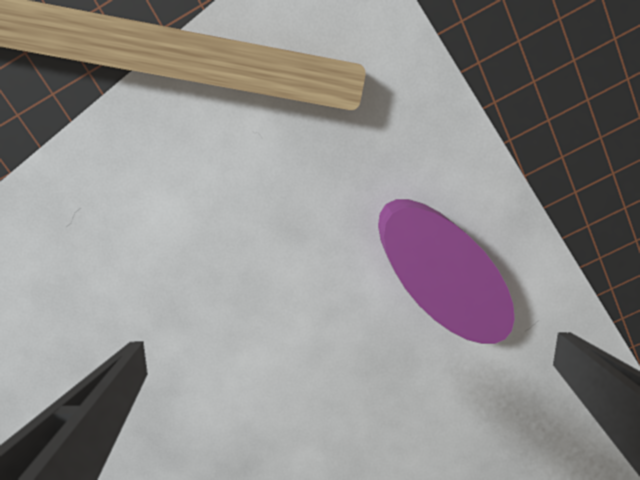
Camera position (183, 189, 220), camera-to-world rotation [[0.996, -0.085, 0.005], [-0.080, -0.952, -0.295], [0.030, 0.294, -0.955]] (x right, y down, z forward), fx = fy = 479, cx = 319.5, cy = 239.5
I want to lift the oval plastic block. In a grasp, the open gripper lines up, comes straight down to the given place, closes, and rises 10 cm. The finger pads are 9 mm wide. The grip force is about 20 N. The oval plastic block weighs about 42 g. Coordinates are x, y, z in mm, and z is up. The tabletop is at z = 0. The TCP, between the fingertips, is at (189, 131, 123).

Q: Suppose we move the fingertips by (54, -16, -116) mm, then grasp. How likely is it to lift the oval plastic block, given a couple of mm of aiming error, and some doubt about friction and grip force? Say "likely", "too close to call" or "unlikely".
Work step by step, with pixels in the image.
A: Open fingertips: (346, 247) and (544, 244)
Their height above the table: 7 mm
Way in: clear.
The fingers overlap it by 12 mm from their tips.
Width at the pads: 47 mm
Once gripped, the pads press on it about 15° from head-on.
Weight: about 42 g
Center of mass: (445, 272), 14 mm horizontally from the middle of where it's gripped
The pads can hold that.
Answer: likely

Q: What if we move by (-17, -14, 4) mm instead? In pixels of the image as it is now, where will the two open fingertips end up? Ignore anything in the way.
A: (78, 429) and (489, 419)

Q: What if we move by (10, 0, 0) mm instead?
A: (191, 354) and (599, 345)

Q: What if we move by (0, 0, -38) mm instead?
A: (185, 292) and (494, 286)

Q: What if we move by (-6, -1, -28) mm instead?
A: (154, 311) and (484, 304)

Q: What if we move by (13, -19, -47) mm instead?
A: (239, 330) and (518, 324)

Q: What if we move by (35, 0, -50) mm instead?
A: (301, 267) and (585, 262)

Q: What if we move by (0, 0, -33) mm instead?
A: (180, 298) and (499, 292)
